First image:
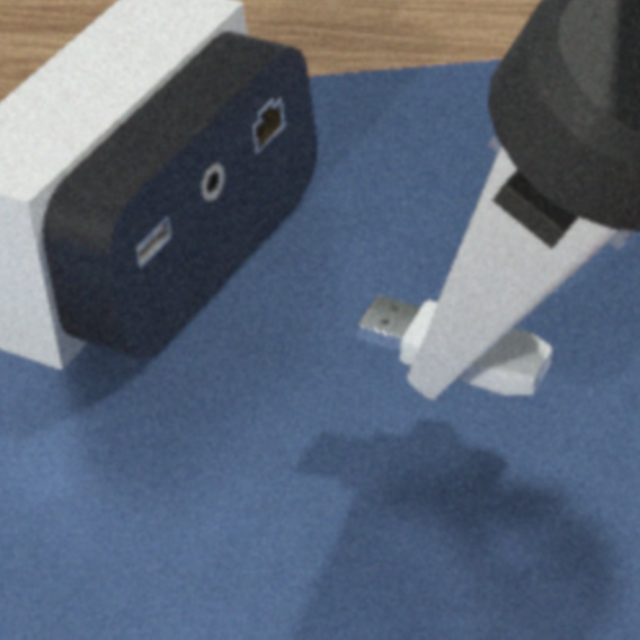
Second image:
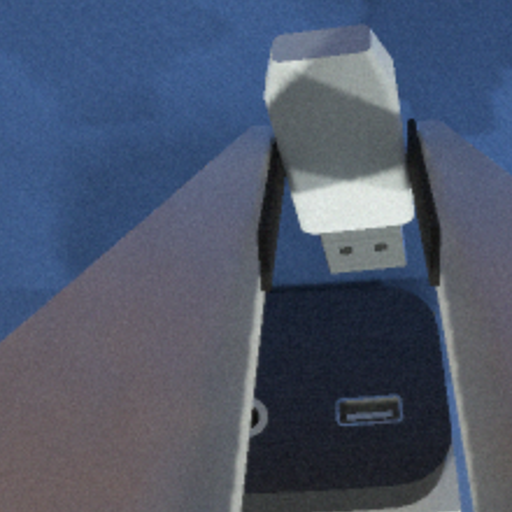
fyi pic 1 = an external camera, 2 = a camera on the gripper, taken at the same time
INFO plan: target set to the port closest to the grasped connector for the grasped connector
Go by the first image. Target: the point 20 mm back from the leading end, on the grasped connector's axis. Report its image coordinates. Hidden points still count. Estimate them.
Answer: (445, 340)
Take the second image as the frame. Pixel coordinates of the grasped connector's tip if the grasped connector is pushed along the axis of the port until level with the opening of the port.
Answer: (367, 397)
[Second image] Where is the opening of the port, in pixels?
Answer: (369, 410)
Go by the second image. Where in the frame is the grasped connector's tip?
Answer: (367, 259)
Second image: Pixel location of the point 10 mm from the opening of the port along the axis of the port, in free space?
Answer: (369, 394)
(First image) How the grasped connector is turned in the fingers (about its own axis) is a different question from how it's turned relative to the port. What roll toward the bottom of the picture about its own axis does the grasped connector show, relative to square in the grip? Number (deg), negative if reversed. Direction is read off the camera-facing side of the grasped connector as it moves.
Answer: 0
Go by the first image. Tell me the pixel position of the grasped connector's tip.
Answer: (367, 315)
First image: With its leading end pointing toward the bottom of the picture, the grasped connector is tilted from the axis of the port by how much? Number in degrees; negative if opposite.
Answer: -1
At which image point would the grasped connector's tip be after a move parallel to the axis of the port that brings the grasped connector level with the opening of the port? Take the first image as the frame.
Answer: (156, 251)
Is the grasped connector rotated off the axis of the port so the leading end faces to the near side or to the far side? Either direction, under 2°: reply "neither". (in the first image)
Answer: near side
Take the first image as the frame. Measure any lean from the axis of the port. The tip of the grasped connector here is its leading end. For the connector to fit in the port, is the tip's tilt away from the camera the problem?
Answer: No
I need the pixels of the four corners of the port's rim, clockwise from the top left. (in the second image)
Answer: (338, 401), (398, 397), (400, 419), (340, 423)
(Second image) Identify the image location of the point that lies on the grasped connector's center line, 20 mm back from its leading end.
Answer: (349, 175)
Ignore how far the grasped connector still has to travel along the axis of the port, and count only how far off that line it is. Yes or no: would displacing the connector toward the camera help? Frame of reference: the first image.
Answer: Yes
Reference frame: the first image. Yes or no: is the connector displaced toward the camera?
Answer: No
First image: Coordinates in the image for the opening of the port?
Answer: (153, 242)
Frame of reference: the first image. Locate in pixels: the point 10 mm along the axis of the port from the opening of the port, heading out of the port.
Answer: (187, 252)
